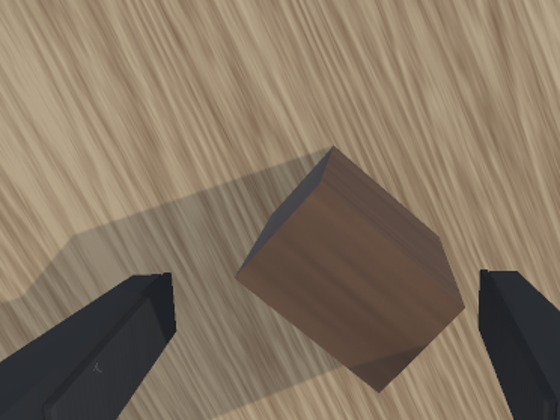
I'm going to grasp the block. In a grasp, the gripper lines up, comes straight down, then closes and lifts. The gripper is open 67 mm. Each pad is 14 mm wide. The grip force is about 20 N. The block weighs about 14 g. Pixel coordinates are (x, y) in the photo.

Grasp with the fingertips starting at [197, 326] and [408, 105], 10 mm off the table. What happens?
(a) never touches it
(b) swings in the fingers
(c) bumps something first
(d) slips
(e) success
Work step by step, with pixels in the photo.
Way in: clear.
The fingers overlap it by 21 mm from their tips.
Width at the pads: 22 mm
Once gripped, the pads press on it head-on.
Weight: about 14 g
Center of mass: [353, 254], 13 mm horizontally from the middle of where it's gripped
The pads can hold that.
Answer: e
